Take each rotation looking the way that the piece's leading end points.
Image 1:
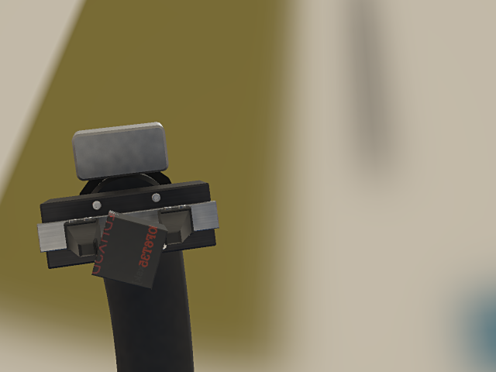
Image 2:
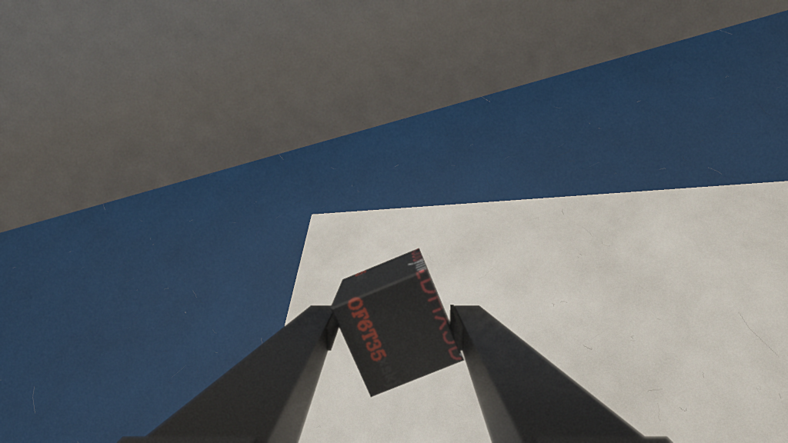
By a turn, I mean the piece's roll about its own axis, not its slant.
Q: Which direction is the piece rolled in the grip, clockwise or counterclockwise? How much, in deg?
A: Counterclockwise, 23 degrees
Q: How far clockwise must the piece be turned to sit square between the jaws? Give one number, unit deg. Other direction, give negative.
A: 23
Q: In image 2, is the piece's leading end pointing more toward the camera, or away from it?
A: Away
